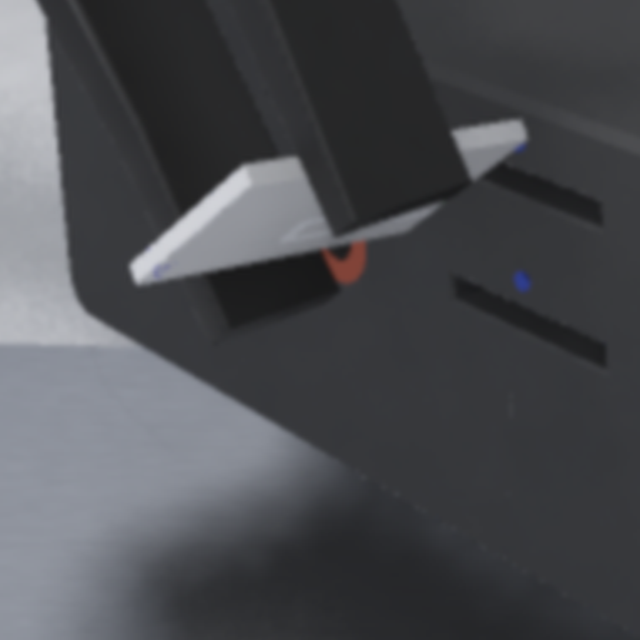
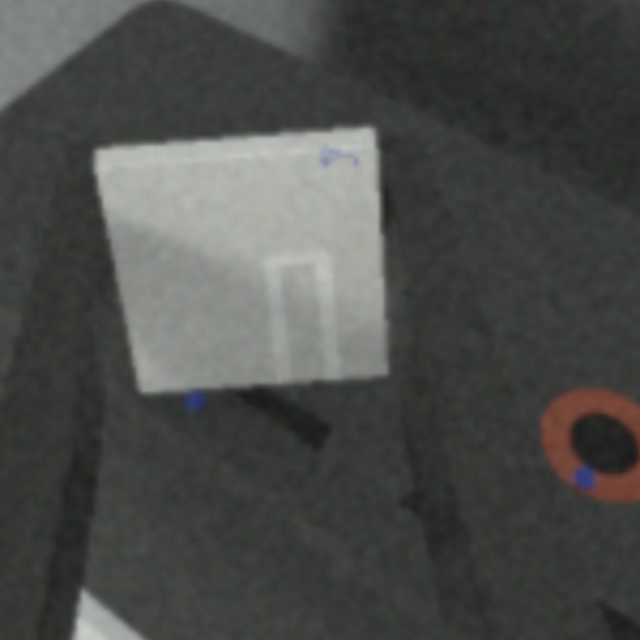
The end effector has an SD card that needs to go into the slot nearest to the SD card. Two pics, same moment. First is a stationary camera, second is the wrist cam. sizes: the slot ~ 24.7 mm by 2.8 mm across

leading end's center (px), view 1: (462,177)
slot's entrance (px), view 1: (519,183)
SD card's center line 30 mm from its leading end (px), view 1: (206,223)
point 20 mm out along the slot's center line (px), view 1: (356,239)
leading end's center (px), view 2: (263,375)
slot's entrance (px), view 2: (222,369)
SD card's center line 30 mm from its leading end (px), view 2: (236,162)
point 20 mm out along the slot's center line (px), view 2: (218,220)
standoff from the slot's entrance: 3.2 mm
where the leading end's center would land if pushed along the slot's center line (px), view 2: (263,398)
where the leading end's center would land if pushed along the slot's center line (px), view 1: (487,168)
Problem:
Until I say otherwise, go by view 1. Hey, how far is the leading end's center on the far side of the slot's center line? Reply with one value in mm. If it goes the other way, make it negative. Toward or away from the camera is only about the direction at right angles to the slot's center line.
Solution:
4.6
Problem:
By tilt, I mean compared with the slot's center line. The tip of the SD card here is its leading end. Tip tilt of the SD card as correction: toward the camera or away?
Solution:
As correction, the tip should be tilted 3° toward the camera.
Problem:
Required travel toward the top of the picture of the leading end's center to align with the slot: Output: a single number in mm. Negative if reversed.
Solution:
-2.5
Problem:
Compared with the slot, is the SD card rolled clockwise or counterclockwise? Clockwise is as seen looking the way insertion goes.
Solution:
counterclockwise
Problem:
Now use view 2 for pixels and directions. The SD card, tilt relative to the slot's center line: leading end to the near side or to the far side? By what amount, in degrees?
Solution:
far side, 6°
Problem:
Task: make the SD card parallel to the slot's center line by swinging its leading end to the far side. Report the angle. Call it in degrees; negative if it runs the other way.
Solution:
-6
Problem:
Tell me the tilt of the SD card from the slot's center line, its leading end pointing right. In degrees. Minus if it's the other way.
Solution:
4
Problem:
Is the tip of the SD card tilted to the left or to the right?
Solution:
The tip is tilted to the right.
